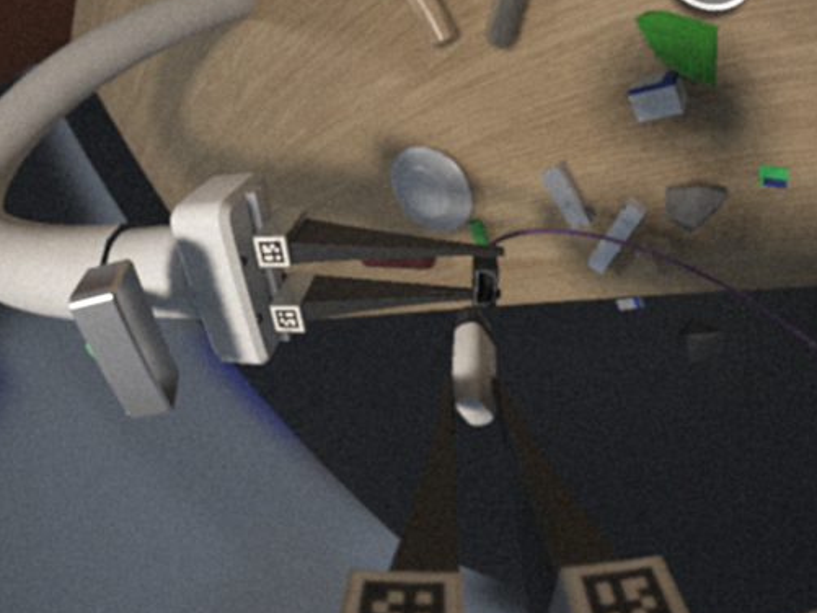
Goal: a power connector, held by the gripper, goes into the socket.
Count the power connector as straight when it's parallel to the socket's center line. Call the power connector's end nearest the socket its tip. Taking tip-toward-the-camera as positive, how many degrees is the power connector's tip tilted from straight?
1.9 degrees

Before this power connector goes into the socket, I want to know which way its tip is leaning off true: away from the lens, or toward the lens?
Toward the lens

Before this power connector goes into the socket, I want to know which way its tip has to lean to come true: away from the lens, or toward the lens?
Away from the lens

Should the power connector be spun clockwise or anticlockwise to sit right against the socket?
clockwise

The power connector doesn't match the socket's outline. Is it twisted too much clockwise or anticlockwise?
anticlockwise

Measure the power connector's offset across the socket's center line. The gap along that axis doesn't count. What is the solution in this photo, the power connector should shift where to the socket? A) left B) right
B

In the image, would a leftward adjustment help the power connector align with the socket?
No

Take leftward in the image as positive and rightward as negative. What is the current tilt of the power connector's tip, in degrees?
-2.8°

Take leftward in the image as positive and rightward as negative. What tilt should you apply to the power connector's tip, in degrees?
2.8°
